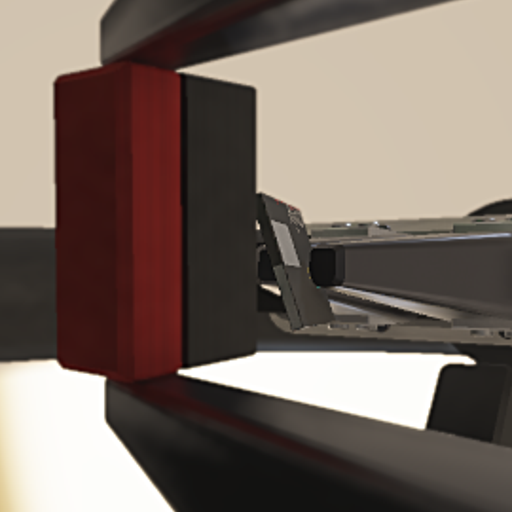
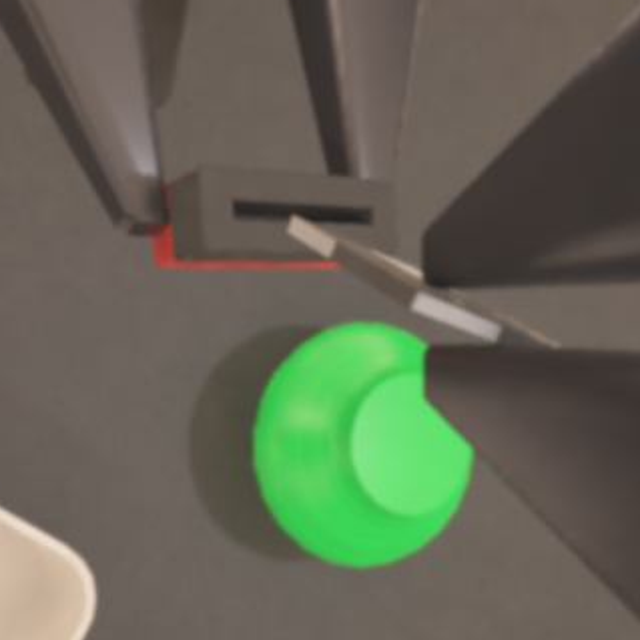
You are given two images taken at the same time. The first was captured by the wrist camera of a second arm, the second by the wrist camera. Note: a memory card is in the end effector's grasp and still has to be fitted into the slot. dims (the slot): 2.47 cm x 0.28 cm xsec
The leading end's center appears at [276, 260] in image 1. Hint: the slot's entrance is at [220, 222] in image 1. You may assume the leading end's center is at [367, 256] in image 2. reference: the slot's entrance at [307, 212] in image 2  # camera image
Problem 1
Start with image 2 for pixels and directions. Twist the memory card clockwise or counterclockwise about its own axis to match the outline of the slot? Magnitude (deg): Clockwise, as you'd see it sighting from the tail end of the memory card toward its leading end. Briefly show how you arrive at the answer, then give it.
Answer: Across its leading end, its midline runs from [363, 263] to [370, 249]
Matched to the slot, that would run from [366, 264] to [368, 248]
So it's rolled about 20° clockwise
So: Counterclockwise, 20°
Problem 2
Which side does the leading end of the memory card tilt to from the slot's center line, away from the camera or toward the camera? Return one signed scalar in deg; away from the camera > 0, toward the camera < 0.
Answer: 11
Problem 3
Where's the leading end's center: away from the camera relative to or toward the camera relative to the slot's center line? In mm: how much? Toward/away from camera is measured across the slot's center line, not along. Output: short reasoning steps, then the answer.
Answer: Image 2: leading end at [367, 256], slot at [307, 212]
Image 1: leading end at [276, 260], slot at [220, 222]
Let g be the gap along the axis, d the offset away from image 2's camera, and s the offset downward in image 2
s ≈ 8.3 mm
In image 2 it looks 5.3 mm out along the axis: 0.49 g + 0.87 d - 0.05 s = 5.3
In image 1 it looks 6.4 mm across the axis (down is positive): -0.96 d - 0.27 s = 6.4
Solving: g = 27.6 mm, d = -9.0 mm
So: Toward, 9.0 mm
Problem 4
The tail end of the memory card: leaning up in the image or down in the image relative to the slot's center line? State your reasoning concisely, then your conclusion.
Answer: Leading end at [367, 256]
30 mm back along its center line: [493, 330]
If it were straight, that would be at [517, 222]
The difference has a component of 95.4 px down in the image
At about 9.59 px/mm, that's 95.4 / 9.59 = 9.9 mm
Its tail end leans asin(9.9 / 30) = 19° that way, so its leading end points up in the image
So: Down
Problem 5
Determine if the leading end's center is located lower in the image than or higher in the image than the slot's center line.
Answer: Lower
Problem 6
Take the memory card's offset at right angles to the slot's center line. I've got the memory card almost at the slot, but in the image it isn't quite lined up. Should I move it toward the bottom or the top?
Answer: top
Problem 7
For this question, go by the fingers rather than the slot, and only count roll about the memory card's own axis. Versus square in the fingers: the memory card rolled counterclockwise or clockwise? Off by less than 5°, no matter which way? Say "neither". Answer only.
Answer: Clockwise
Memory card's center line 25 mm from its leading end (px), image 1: [306, 265]
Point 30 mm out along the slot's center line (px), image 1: [337, 221]
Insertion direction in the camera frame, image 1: [-0.69, 0.05, -0.72]
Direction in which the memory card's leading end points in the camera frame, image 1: [-0.37, -0.03, -0.93]
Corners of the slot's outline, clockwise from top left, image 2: [233, 199], [372, 207], [373, 224], [234, 218]
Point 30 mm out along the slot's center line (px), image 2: [412, 177]
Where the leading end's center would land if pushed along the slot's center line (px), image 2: [275, 277]
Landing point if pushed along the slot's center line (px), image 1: [163, 268]
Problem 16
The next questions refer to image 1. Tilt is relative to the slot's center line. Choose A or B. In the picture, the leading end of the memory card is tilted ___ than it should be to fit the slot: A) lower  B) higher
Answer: B
